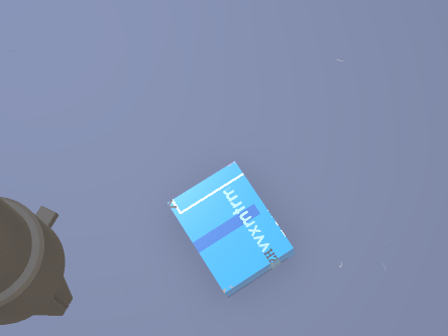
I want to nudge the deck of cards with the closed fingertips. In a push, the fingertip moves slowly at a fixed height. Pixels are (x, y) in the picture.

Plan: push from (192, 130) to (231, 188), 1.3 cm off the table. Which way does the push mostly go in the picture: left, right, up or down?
down

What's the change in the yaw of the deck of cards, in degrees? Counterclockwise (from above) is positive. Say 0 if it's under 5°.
-10
